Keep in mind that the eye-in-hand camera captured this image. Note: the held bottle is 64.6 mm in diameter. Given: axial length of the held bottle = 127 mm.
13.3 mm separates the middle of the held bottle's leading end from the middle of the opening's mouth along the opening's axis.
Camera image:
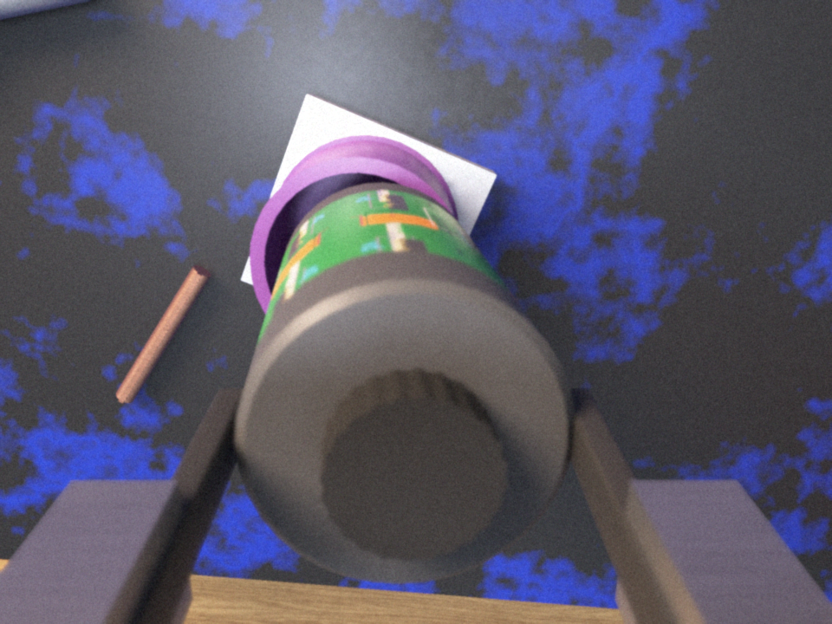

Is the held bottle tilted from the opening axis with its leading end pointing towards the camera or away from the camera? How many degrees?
1 deg away
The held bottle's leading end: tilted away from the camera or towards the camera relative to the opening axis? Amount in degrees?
1 deg away
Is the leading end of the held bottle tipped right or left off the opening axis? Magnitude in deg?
4 deg left
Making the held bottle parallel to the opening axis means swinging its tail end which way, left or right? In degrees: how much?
4 deg left
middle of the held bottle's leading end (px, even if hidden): (379, 278)
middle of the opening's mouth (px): (357, 266)
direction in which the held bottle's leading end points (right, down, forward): [-0.08, -0.32, 0.94]
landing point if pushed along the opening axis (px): (380, 267)
